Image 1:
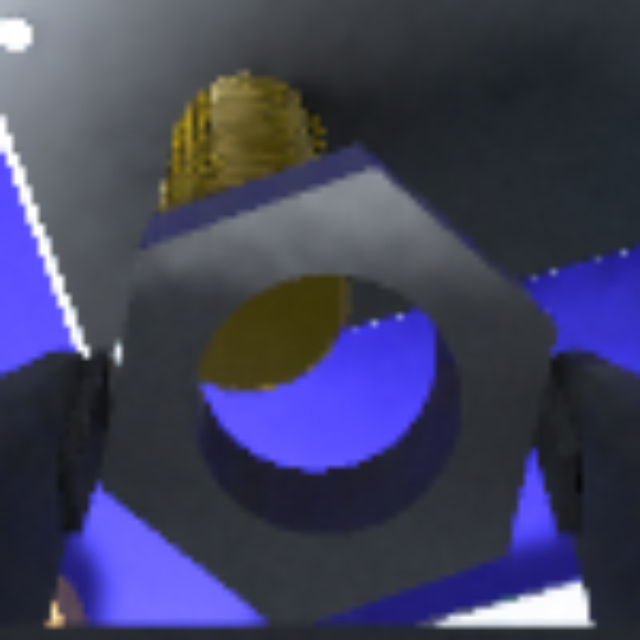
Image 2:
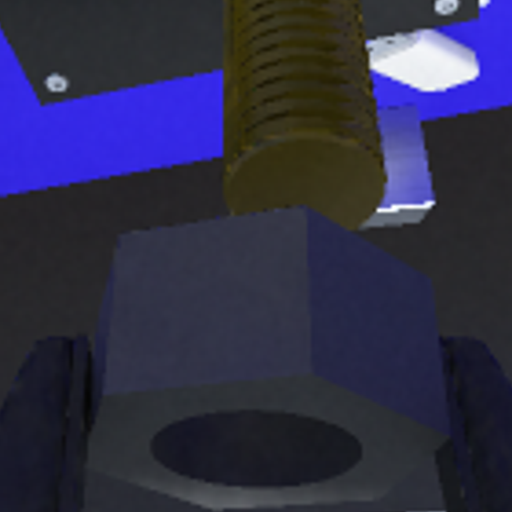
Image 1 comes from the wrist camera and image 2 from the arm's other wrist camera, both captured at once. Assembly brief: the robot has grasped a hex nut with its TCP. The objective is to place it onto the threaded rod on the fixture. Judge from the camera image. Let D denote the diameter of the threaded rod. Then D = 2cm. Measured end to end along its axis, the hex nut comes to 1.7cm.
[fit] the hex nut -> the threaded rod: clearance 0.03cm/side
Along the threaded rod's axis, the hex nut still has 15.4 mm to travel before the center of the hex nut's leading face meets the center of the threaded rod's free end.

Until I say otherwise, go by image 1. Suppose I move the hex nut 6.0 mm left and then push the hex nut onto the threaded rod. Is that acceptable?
No. Tilt the hex nut's rear end 7° away from the camera, pivoting on its leading end. Then make that move, and slide it straight on.
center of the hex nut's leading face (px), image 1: x=317, y=355
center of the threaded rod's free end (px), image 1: x=247, y=300
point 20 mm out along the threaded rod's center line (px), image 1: x=246, y=377
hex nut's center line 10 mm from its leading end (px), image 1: x=323, y=384
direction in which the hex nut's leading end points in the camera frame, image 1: [-0.05, -0.21, 0.98]
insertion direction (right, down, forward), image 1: [-0.04, -0.33, 0.94]
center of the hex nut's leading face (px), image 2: x=255, y=298
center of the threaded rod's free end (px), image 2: x=304, y=194
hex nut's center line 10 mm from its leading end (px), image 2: x=255, y=385
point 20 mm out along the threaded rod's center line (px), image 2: x=314, y=335
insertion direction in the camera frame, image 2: [0.04, -0.72, 0.69]
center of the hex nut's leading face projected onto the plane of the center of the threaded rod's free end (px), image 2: x=253, y=193
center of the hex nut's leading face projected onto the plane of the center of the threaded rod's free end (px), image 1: x=311, y=297
